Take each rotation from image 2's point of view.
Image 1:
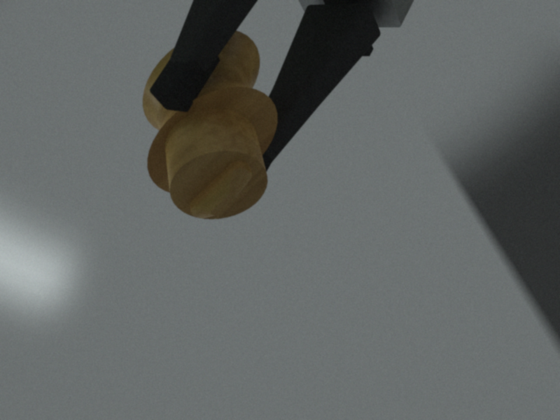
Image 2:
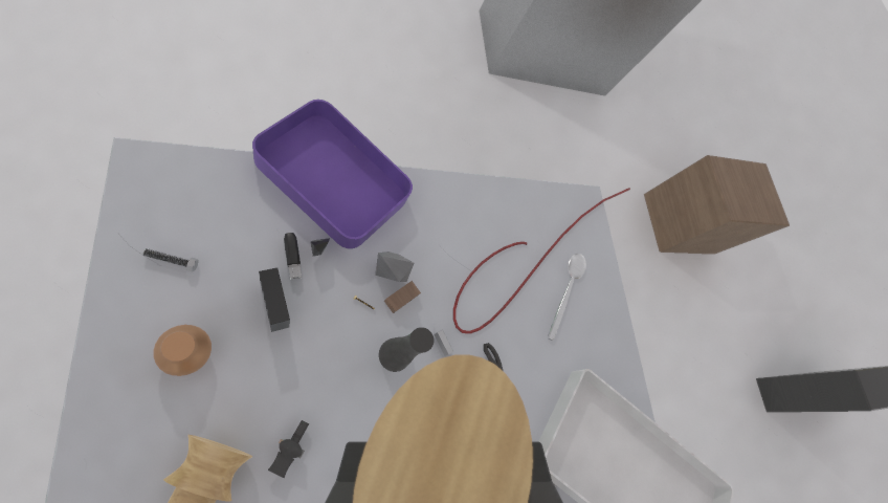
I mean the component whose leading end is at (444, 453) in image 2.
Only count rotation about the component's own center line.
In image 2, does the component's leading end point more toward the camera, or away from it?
Away
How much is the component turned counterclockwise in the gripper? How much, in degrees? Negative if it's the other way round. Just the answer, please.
-20
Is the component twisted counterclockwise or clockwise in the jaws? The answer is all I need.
Clockwise
